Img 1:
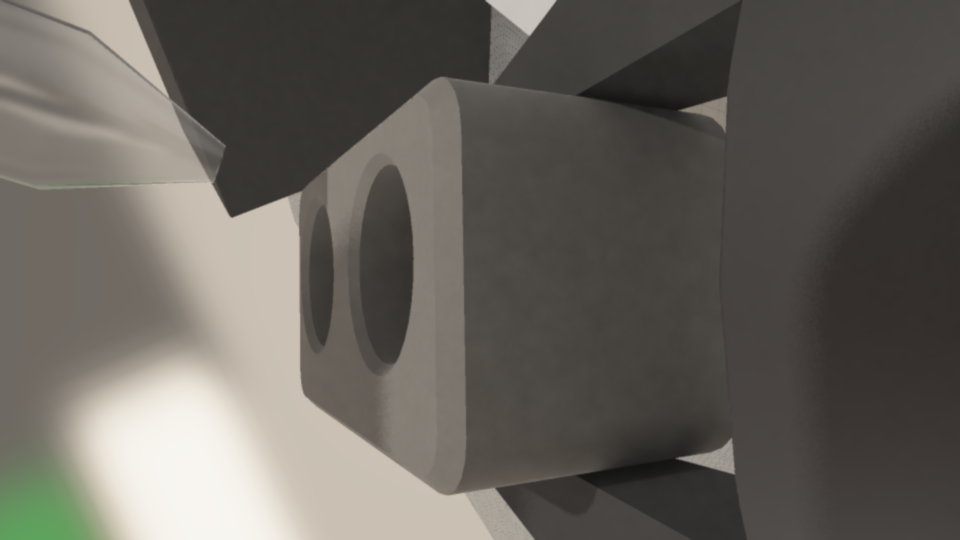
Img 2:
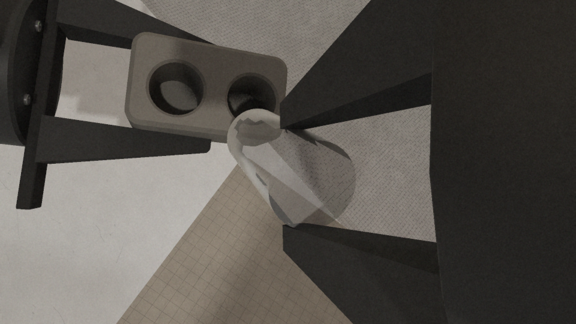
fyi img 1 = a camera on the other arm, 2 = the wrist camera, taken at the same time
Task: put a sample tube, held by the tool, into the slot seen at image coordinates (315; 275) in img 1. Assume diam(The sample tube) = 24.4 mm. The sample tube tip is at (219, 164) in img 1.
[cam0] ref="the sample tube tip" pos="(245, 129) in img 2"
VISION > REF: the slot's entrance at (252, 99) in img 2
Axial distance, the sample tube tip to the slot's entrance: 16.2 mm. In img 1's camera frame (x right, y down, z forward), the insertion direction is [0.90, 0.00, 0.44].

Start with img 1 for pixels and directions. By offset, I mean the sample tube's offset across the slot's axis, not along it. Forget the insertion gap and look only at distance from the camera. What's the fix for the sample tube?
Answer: Move it away from the camera.

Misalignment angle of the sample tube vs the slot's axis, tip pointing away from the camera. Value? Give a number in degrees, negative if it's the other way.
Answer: -4

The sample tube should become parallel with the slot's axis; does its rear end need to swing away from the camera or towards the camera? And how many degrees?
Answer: Towards, 4°

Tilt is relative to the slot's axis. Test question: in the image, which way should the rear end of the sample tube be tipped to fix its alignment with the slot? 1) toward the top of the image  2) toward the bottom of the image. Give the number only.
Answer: 2

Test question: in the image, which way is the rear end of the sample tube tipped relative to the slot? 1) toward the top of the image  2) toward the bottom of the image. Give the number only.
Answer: 1
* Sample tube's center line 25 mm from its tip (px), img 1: (42, 103)
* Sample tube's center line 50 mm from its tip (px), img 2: (277, 155)
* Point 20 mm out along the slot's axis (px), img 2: (262, 91)
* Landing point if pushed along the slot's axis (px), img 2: (238, 133)
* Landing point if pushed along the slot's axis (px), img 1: (321, 171)

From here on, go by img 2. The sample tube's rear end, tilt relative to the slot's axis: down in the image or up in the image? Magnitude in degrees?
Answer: Down, 17°
